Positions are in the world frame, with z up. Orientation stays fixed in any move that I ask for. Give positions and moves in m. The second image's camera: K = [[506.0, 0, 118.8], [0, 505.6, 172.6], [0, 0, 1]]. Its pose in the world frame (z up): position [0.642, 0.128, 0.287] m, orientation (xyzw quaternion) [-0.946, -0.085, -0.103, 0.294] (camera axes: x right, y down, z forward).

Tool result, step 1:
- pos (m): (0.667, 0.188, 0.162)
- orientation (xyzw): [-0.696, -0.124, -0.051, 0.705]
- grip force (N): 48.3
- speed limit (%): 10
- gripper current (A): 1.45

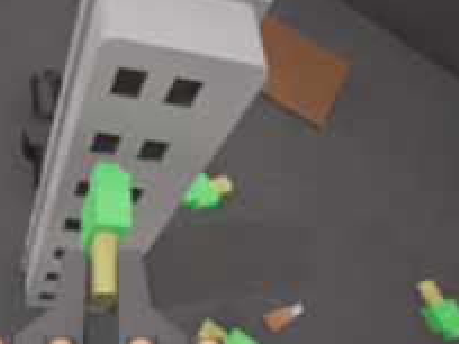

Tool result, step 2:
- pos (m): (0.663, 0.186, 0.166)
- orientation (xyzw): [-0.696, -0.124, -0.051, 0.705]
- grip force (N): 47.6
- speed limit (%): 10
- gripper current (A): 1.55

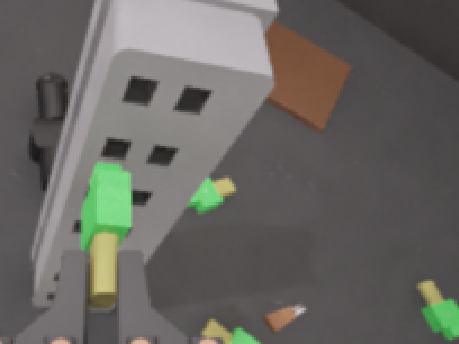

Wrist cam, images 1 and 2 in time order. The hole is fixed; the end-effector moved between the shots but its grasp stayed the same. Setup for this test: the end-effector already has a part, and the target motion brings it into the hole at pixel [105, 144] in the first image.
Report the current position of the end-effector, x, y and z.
(0.663, 0.186, 0.166)
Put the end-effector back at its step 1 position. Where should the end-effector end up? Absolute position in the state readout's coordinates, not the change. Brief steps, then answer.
Now at (0.663, 0.186, 0.166)
Move by (0.004, 0.002, -0.004)
x: 0.663 + 0.004 = 0.667
y: 0.186 + 0.002 = 0.188
z: 0.166 - 0.004 = 0.162
Answer: (0.667, 0.188, 0.162)
